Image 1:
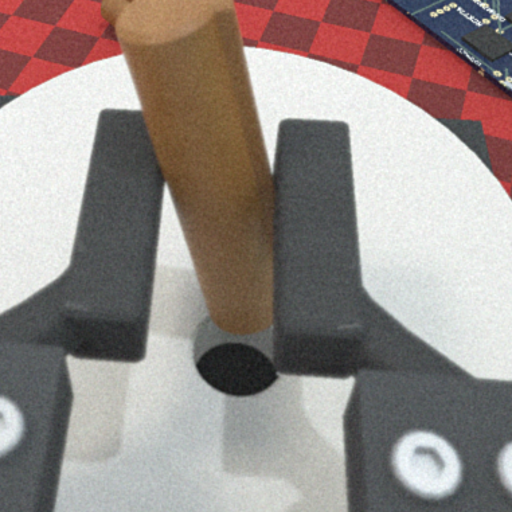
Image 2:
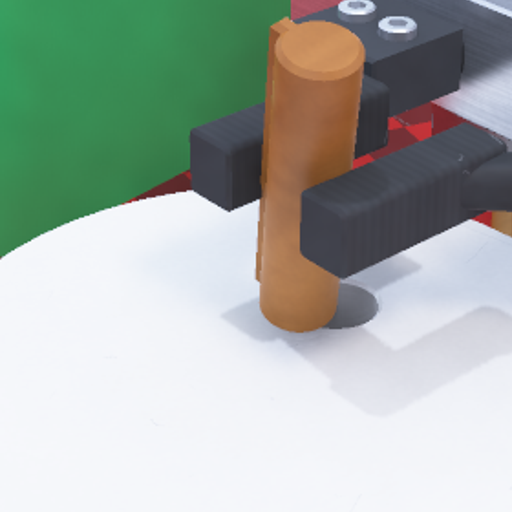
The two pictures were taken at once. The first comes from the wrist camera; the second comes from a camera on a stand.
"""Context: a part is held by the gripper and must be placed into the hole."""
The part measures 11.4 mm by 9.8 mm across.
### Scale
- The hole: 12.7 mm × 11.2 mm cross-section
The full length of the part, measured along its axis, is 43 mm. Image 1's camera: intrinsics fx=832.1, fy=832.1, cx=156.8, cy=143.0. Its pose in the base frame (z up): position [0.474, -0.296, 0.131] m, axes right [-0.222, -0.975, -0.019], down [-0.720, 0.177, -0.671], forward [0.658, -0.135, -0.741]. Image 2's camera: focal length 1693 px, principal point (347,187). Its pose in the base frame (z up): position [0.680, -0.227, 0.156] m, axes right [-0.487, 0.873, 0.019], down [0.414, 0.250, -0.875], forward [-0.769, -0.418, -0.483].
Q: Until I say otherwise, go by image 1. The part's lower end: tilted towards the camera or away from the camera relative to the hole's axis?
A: Towards
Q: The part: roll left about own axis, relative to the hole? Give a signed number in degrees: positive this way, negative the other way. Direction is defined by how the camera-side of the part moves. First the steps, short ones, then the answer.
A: Across its lower end, its midline runs from (208,312) to (288,301)
Matched to the hole, that would run from (208,309) to (288,303)
So it's rolled about 5° right
=> -5
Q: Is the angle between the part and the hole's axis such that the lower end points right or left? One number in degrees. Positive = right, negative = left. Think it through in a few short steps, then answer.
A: Lower end at (248,306)
30 mm back along its center line: (194,118)
If it were straight, that would be at (267,145)
The difference has a component of 76.8 px left
At about 9.97 px/mm, that's 76.8 / 9.97 = 7.7 mm
Its top leans asin(7.7 / 30) = 15° that way, so its lower end points right
=> +15
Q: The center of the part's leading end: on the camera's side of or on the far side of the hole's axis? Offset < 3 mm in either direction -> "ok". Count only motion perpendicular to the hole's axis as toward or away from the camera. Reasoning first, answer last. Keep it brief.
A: Image 1: lower end at (248,306), hole at (238,351)
Image 2: lower end at (297,306), hole at (335,302)
Let g be the gap along the axis, d the offset away from image 1's camera, and s the offset to the right in image 1
s ≈ 0.5 mm
In image 1 it looks 5.6 mm out along the axis: 0.48 g + 0.88 d = 5.6
In image 2 it looks -0.5 mm out along the axis: 0.84 g - 0.34 d + 0.42 s = -0.5
Solving: g = 1.4 mm, d = 5.6 mm
=> Far side
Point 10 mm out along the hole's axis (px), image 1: (243,308)
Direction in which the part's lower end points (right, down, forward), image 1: [0.25, 0.77, 0.59]
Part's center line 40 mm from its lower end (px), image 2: (318,67)
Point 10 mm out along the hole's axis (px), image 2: (336,235)
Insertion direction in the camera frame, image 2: [-0.02, 0.88, 0.48]
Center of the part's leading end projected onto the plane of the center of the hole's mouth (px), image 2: (297,315)
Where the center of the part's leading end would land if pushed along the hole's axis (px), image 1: (247,312)
